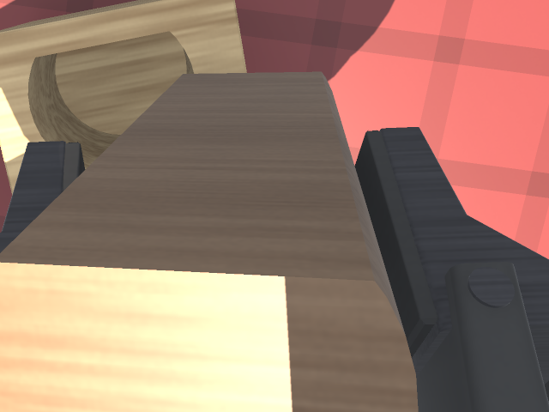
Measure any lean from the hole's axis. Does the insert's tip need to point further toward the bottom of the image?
Yes
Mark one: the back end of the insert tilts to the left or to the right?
left
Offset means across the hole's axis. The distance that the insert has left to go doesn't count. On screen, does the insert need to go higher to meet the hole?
Yes
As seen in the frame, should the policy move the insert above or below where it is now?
Above
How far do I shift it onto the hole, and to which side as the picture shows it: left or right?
29.4 mm to the left
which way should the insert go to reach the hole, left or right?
left
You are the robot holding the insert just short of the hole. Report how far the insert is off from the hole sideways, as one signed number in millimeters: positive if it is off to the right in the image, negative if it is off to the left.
+29.4 mm
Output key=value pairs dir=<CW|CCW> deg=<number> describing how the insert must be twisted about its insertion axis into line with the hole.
dir=CCW deg=8.5
